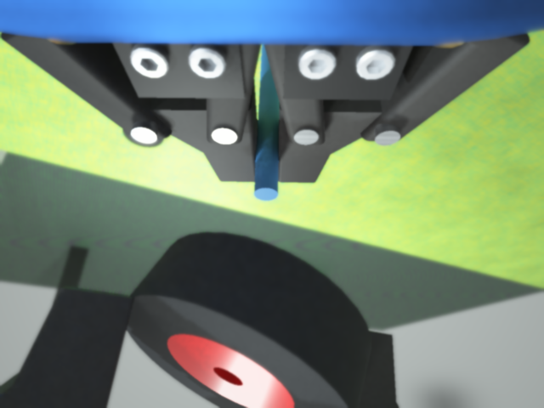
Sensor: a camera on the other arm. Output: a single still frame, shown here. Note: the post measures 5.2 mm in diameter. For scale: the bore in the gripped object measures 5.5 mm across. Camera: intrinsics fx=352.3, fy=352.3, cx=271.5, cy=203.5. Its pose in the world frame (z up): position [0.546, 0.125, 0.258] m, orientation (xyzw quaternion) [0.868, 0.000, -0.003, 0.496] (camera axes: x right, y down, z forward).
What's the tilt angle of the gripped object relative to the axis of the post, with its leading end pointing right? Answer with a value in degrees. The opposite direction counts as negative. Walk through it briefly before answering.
Leading end at (261, 308)
10 mm back along its center line: (237, 357)
If it were straight, that would be at (259, 366)
The difference has a component of 22.1 px left
At about 5.84 px/mm, that's 22.1 / 5.84 = 3.8 mm
Its rear end leans asin(3.8 / 10) = 22° that way, so its leading end points right
So: +22
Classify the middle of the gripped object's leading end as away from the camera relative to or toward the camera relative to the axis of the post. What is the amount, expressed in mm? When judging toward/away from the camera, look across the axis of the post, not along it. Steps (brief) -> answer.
Leading end at (261, 308), post at (266, 194)
Gap along the axis ≈ 23.3 mm
Pushed straight on, it lands at (264, 202)
Its miss has a component of 7.6 px away from the camera
Scale that way ≈ 2.39 px/mm
Offset = 7.6 / 2.39 = 3.2 mm
So: 3.2 mm away
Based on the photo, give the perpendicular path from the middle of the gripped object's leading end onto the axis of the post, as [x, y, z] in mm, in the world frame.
[0.3, 3.2, 0.0]
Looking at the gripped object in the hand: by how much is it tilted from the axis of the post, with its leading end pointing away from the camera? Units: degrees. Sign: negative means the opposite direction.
+15
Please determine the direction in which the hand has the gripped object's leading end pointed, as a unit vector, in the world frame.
[0.38, -0.26, -0.89]
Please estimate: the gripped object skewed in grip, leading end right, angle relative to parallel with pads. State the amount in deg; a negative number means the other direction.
+27
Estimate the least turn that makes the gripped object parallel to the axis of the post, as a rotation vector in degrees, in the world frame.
[15, 22, 0]
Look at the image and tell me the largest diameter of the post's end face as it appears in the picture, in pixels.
24
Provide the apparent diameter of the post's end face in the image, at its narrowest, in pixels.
13
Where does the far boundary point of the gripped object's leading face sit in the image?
(251, 350)
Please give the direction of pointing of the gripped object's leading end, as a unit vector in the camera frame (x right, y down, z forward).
[0.39, -0.63, 0.67]
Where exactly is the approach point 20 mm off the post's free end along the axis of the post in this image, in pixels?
(263, 286)
